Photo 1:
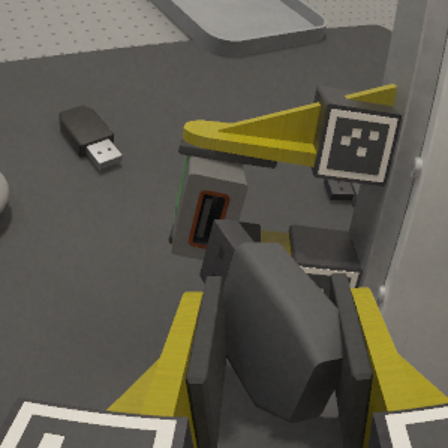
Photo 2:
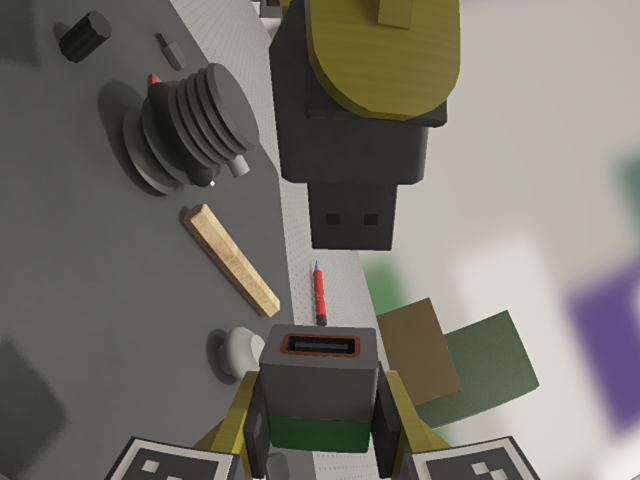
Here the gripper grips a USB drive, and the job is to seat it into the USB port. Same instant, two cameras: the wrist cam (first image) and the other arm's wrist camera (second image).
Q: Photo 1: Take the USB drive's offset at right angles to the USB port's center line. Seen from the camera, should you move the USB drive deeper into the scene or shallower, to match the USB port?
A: Deeper
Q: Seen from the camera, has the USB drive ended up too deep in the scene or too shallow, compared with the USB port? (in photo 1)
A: Too shallow
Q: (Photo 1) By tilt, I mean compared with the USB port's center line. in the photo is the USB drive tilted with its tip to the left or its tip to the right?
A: left
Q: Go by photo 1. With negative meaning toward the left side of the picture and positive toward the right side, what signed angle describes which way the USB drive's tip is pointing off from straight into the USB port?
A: -18°
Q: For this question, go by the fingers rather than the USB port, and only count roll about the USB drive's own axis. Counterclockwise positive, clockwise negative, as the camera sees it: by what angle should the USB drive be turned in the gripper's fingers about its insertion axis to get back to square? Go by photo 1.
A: 19°
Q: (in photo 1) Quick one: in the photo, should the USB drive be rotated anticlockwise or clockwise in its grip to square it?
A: It should be rotated anticlockwise in its grip.
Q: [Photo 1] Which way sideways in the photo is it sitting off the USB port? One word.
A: right
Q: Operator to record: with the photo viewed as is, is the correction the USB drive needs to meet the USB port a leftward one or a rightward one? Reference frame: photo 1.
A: Leftward
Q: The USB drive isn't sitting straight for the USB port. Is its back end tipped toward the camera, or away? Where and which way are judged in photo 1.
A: Away
